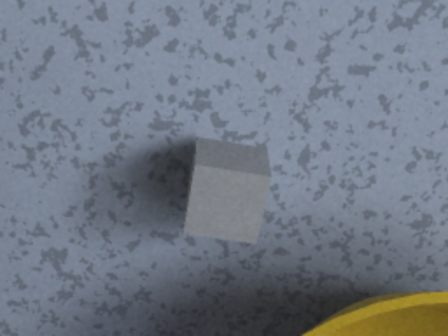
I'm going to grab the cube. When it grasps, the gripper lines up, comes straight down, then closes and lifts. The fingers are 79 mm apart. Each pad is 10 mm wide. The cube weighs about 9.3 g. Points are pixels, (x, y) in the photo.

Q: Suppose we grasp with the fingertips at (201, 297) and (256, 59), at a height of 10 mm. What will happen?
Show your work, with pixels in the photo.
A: Way in: clear.
The fingers overlap it by 11 mm from their tips.
Width at the pads: 21 mm
Once gripped, the pads press on it head-on.
Weight: about 9.3 g
Center of mass: (226, 189), 0 mm horizontally from the middle of where it's gripped
The pads can hold that.
Answer: It's held firmly, and lifts cleanly.
